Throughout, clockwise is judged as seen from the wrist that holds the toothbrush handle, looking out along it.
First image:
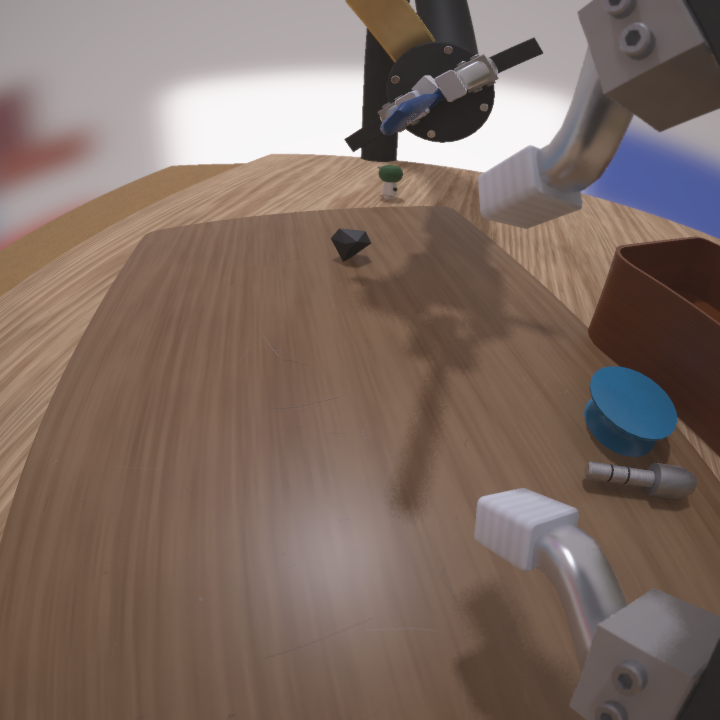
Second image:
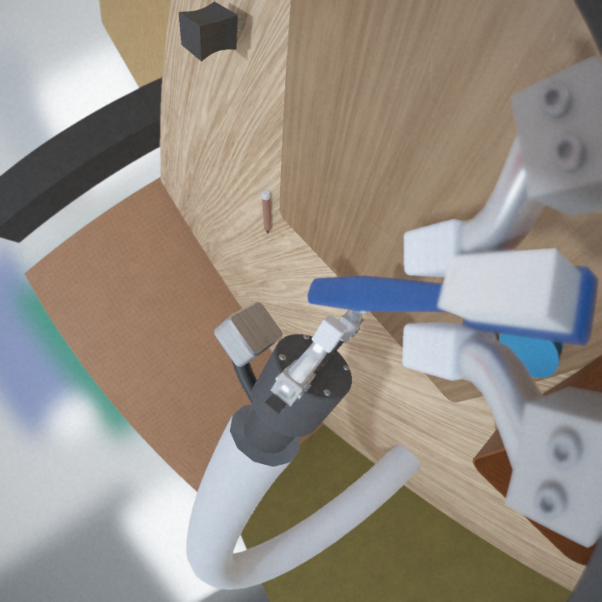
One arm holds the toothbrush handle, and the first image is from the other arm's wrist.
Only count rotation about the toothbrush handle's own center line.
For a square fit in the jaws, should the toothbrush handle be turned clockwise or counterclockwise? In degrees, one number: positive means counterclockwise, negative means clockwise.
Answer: +16
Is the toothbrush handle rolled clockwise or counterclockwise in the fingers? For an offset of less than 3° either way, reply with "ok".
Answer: Clockwise
